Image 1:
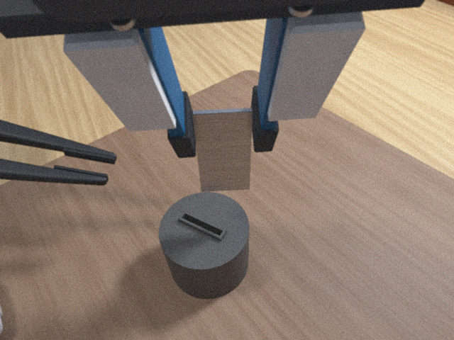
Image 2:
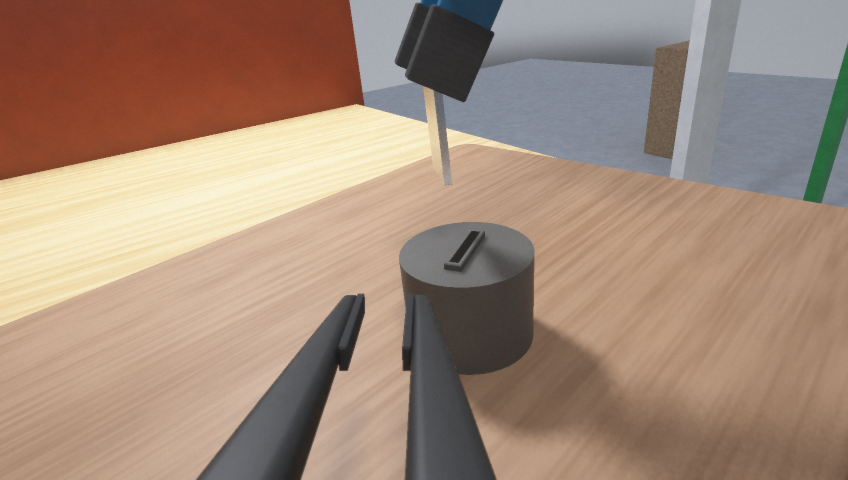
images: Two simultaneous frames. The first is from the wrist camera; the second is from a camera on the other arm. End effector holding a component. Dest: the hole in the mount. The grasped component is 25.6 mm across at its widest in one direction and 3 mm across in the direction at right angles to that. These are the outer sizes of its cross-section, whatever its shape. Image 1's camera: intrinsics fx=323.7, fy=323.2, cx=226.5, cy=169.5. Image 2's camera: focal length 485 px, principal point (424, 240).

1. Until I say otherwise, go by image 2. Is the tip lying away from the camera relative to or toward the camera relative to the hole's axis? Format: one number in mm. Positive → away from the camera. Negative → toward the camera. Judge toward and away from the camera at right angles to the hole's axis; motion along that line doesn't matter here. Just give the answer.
14
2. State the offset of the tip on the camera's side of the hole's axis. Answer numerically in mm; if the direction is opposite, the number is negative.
-14
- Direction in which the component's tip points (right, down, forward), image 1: [0.02, 0.71, 0.70]
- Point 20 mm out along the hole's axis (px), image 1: (198, 203)
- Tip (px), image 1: (225, 188)
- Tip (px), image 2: (442, 174)
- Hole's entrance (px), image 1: (201, 224)
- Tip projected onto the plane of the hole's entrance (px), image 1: (227, 216)
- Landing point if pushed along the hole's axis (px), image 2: (446, 231)
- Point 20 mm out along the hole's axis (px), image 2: (462, 198)
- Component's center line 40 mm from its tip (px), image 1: (223, 129)
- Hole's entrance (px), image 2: (465, 245)
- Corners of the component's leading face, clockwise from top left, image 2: (432, 166), (439, 165), (452, 184), (444, 185)
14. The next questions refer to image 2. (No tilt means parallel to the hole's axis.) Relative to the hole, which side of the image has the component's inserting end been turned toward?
Right
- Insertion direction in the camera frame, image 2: [0.09, 0.89, 0.45]
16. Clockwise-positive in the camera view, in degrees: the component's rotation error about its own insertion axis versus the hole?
-32°
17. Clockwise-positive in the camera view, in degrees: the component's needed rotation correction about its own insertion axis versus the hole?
32°
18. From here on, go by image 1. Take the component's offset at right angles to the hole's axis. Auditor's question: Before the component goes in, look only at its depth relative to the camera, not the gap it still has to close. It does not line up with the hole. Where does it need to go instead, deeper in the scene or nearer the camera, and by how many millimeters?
Nearer the camera, 3 mm
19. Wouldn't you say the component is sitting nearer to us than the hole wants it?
No
